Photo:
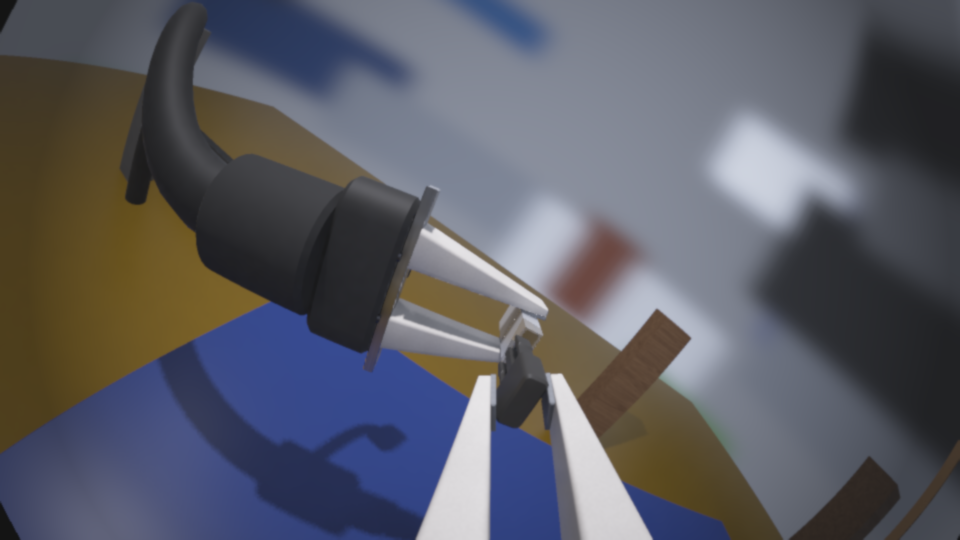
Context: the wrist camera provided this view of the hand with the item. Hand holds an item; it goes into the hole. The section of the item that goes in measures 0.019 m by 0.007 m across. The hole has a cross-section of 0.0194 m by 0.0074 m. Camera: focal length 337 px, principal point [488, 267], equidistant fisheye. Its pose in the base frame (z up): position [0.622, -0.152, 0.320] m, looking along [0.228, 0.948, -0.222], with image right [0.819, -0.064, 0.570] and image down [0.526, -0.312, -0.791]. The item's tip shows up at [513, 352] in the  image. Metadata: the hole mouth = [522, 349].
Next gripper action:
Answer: Shift the item 4.2 mm right and 1.9 mm to the far side. Then slide it straight in.
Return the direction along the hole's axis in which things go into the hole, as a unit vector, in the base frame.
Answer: [0.13, 0.99, -0.05]
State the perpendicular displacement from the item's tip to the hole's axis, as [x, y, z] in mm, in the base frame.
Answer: [4.3, -0.5, 1.7]
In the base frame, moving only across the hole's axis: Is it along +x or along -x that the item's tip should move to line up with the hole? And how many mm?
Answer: +x, 4.3 mm
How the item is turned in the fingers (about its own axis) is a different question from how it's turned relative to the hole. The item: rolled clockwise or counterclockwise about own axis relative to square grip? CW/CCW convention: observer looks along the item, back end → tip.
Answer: clockwise
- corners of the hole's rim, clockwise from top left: [526, 329], [539, 336], [518, 367], [505, 361]
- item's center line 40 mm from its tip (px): [521, 400]
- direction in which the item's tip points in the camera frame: [0.00, -0.19, 0.98]
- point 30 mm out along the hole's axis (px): [528, 381]
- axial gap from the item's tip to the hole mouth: 6.0 mm
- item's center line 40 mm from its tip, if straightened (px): [520, 401]
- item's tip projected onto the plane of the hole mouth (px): [512, 347]
